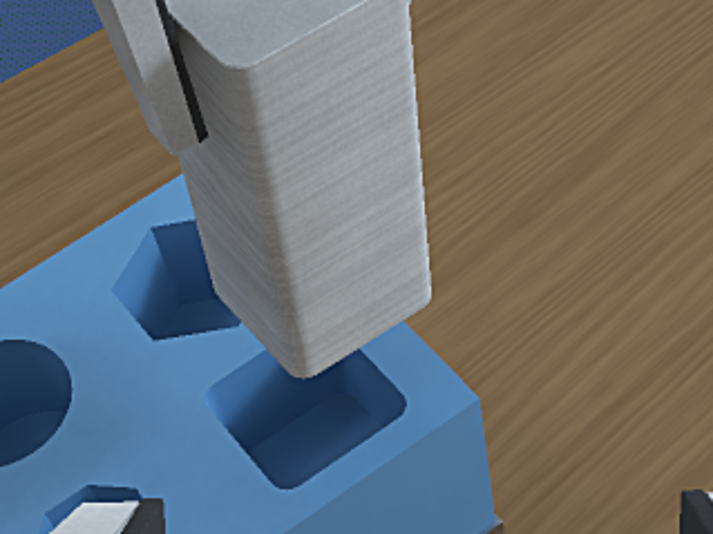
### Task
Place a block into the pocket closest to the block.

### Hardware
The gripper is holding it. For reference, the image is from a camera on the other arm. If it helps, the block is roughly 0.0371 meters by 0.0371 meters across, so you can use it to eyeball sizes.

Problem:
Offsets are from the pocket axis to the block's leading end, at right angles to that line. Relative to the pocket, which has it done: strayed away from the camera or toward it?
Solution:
away
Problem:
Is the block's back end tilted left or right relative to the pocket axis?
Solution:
right
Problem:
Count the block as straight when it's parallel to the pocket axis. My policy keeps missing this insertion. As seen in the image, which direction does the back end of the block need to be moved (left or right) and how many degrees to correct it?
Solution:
Left, 3 degrees
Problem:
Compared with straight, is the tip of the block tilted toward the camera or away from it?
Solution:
The tip is tilted 2° toward the camera.
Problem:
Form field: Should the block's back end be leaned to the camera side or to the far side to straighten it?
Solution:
The back end should be leaned 2° to the camera side.
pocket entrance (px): (304, 400)
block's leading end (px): (321, 291)
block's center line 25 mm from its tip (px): (307, 210)
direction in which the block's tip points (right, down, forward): [0.12, 0.52, 0.85]
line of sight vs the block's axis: 42°
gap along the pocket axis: 32 mm
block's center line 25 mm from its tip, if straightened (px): (301, 214)
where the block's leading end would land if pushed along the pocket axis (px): (343, 374)
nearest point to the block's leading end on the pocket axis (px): (278, 319)
